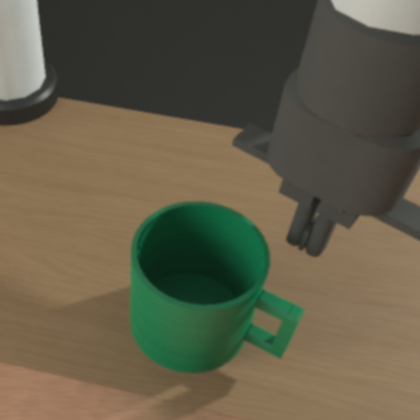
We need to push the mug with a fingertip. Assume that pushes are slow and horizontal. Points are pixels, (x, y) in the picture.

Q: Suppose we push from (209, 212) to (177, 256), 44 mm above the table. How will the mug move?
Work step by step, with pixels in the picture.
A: In the picture, it goes mostly down.
The center of mass is at (200, 298). Projected to the push's height, it's at (202, 289).
The push's line passes left of the center of mass.
Pushing down, left of the center of mass, turns it counterclockwise.
Answer: It slides, and turns counterclockwise by about 20° (seen from above).
